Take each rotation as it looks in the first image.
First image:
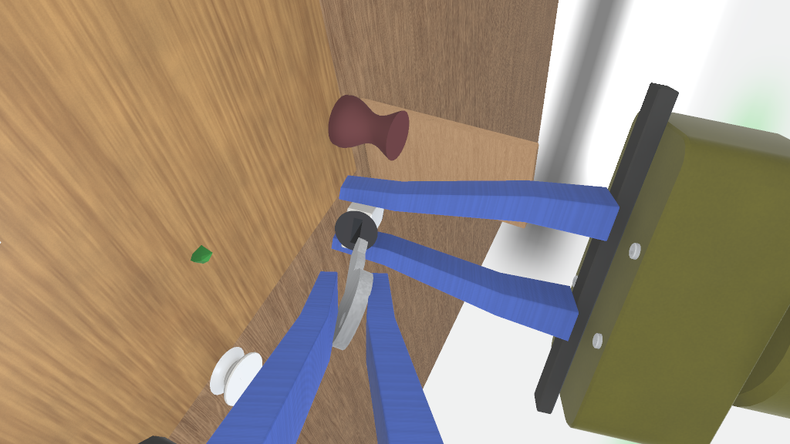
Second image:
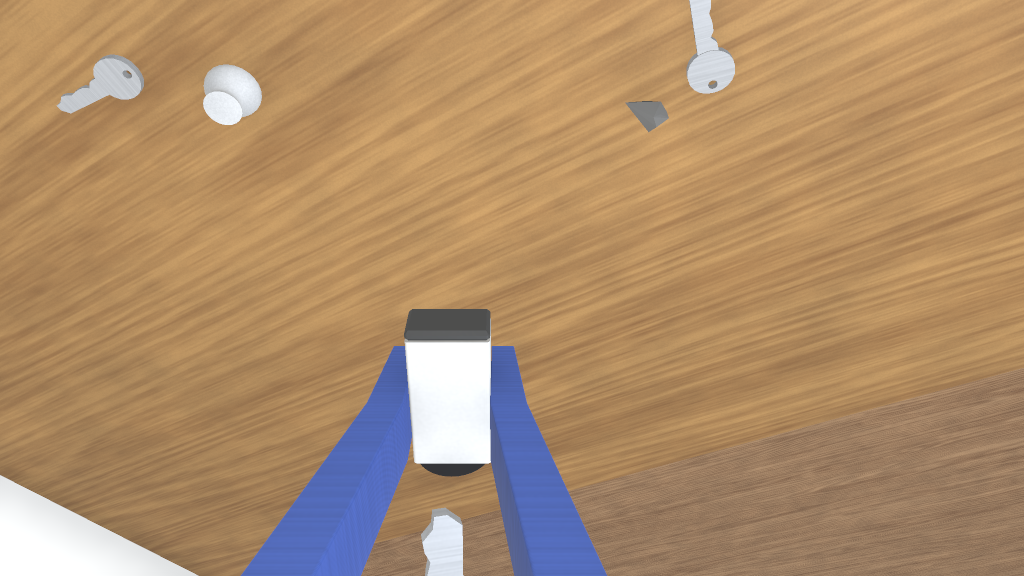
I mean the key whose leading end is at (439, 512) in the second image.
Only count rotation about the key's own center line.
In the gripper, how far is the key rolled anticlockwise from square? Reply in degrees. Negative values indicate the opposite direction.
-23
